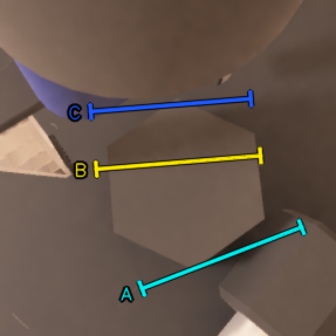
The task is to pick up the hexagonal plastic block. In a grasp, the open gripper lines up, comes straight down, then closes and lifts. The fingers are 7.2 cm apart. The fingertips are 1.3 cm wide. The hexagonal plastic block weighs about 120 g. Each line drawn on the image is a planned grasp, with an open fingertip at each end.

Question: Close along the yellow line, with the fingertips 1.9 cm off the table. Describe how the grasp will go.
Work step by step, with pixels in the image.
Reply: Open fingertips: [96, 169] and [260, 155]
Way in: clear.
The fingers overlap it by 2.2 cm from their tips.
Width at the pads: 5.9 cm
Once gripped, the pads press on it head-on.
Weight: about 120 g
Center of mass: [182, 188], 1.2 cm horizontally from the middle of where it's gripped
The pads can hold that.
Answer: It's held firmly, and lifts cleanly.
